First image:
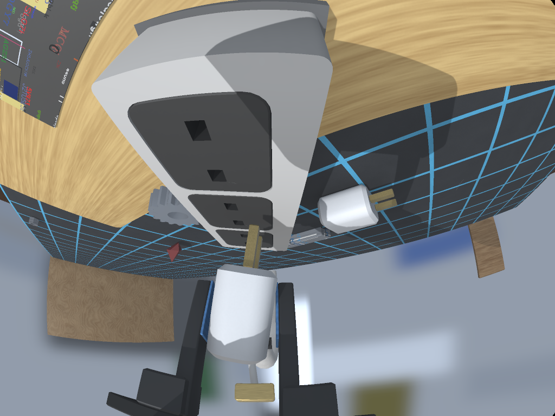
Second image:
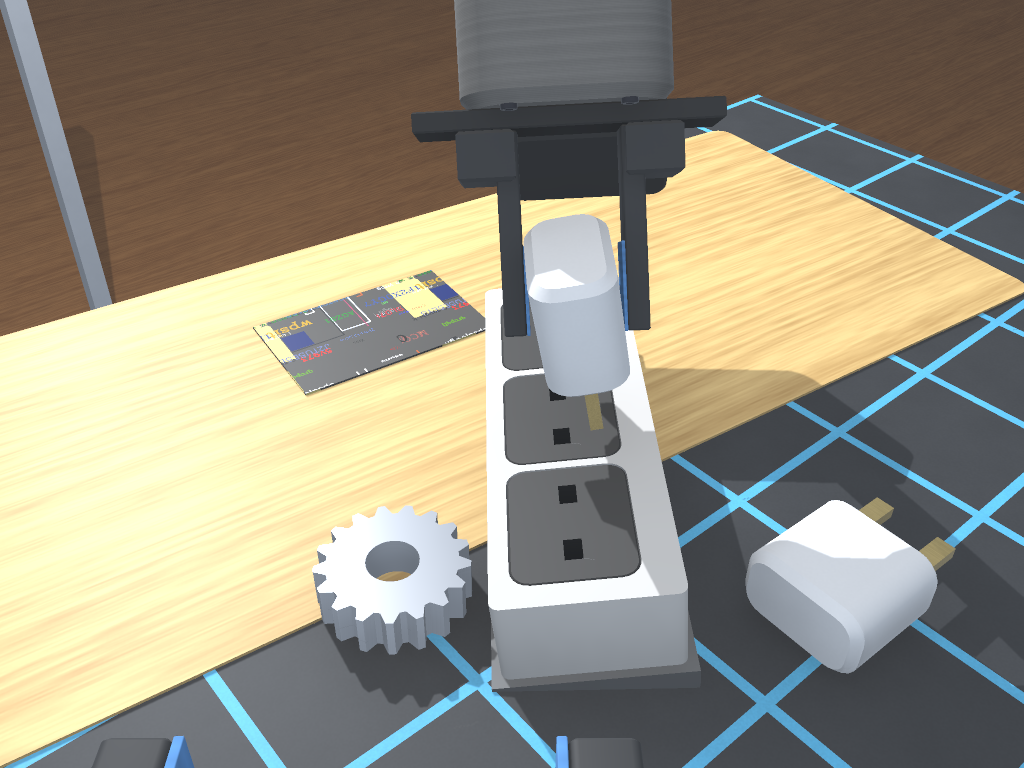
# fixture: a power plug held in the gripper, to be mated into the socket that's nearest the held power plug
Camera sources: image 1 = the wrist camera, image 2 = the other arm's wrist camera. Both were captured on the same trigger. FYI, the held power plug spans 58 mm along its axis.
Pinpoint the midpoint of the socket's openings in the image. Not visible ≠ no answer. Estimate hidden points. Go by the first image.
(235, 215)

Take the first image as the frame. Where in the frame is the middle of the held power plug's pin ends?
(257, 231)

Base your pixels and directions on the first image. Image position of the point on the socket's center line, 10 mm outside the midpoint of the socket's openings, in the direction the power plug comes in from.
(232, 235)

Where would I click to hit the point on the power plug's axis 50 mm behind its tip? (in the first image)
(242, 334)

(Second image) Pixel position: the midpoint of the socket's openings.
(559, 414)

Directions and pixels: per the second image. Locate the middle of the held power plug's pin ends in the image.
(592, 400)

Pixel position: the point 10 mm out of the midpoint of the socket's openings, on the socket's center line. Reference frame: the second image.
(557, 390)

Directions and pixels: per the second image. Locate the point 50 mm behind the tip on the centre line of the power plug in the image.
(571, 272)

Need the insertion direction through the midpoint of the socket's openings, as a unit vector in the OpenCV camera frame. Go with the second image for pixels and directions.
[0.11, 0.79, 0.61]

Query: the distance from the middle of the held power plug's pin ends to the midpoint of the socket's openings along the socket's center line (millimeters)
7 mm

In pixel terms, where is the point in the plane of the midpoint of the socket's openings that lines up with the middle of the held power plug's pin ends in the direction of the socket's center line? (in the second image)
(594, 416)

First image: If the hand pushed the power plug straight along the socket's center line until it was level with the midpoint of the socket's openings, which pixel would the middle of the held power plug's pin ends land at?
(258, 218)

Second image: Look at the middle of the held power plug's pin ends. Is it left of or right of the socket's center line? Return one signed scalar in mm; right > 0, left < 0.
11

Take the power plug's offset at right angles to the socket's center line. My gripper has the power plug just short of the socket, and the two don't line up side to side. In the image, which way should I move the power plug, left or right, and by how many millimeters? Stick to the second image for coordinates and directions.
Left, 11 mm

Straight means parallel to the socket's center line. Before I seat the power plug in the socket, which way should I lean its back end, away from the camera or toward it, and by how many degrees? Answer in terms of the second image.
Away from the camera, by 3.3 degrees.

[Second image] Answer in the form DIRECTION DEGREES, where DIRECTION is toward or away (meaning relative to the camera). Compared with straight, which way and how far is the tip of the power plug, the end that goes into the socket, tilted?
away 3.3

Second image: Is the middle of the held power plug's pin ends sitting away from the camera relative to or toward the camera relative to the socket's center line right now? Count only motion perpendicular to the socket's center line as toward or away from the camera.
Toward

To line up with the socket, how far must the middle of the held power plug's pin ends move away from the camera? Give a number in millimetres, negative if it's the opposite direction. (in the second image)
3
